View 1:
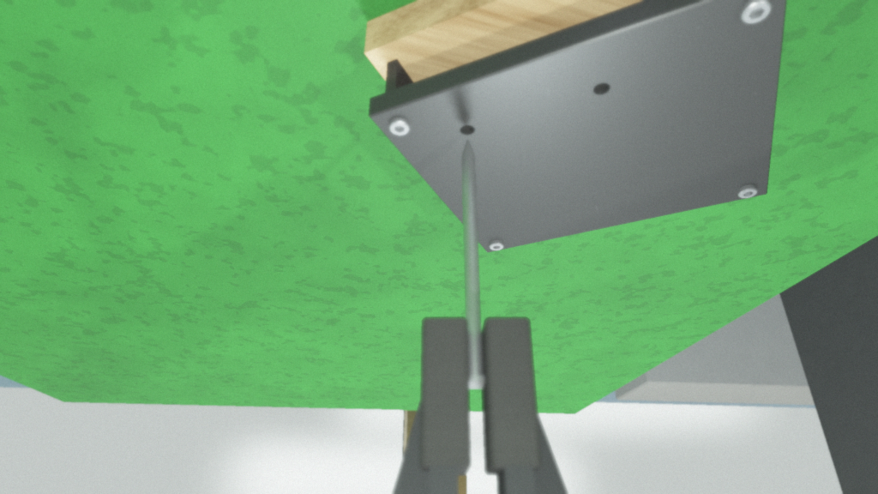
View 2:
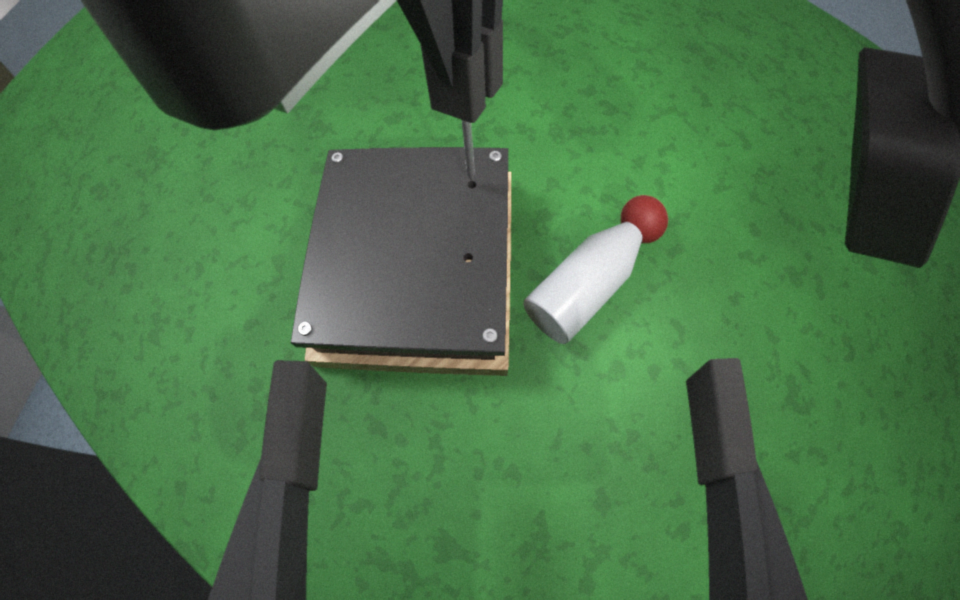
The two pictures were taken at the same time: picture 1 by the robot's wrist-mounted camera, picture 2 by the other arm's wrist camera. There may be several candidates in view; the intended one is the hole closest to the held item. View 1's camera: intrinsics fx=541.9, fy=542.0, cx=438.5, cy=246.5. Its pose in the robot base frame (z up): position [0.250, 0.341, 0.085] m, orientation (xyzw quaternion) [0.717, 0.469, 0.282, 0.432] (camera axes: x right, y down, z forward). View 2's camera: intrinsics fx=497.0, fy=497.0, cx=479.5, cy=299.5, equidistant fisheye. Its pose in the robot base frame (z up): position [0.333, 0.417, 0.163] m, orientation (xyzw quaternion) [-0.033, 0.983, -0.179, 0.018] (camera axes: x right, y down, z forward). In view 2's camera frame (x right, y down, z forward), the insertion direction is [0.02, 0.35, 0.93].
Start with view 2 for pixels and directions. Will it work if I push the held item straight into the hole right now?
Yes. It's lined up and straight, so push it straight in.
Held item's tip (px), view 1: [467, 140]
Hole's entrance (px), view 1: [467, 130]
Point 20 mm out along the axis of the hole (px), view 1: [469, 198]
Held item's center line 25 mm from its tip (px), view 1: [470, 229]
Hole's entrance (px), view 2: [472, 184]
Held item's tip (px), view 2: [471, 180]
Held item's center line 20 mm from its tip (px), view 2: [468, 149]
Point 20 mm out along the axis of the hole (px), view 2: [469, 154]
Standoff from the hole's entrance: 0.3 cm
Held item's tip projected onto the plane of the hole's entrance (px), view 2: [471, 184]
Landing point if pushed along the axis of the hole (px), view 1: [467, 130]

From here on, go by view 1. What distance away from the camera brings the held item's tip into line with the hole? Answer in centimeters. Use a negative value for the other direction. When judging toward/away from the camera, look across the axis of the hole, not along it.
0.0
